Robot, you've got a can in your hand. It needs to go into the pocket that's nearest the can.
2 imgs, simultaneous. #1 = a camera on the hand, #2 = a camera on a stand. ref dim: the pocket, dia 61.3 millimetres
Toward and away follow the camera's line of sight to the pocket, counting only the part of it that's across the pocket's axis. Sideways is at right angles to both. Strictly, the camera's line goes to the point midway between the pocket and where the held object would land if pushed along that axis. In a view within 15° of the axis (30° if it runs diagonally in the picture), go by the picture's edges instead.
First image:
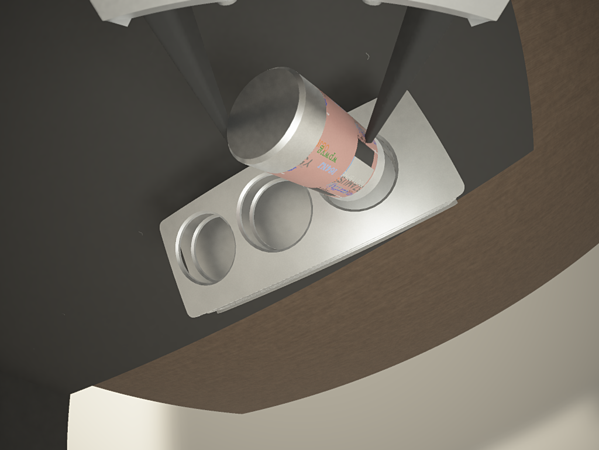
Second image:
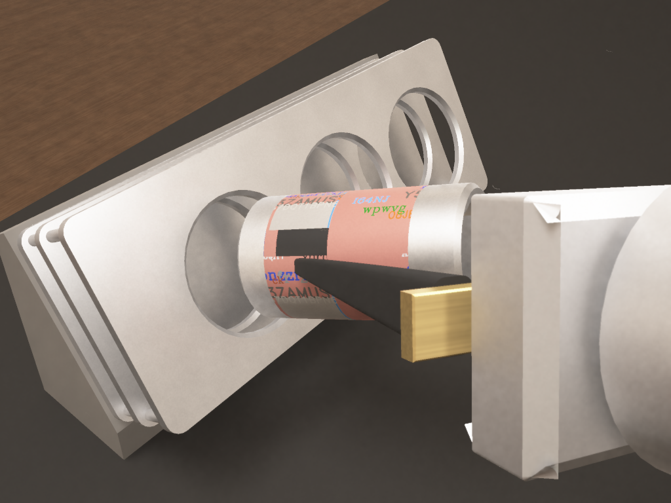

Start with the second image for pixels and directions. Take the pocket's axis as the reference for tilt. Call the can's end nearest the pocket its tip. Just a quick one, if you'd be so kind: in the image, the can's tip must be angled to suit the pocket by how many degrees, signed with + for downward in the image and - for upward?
+3.7°
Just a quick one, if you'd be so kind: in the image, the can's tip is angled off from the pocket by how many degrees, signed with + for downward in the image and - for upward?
-3.7°
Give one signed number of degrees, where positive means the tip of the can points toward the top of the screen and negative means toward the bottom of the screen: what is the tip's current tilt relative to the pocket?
3.7
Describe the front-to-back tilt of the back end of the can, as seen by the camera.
Leaning away from the camera
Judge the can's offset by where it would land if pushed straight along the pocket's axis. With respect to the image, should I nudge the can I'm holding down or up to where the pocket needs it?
down
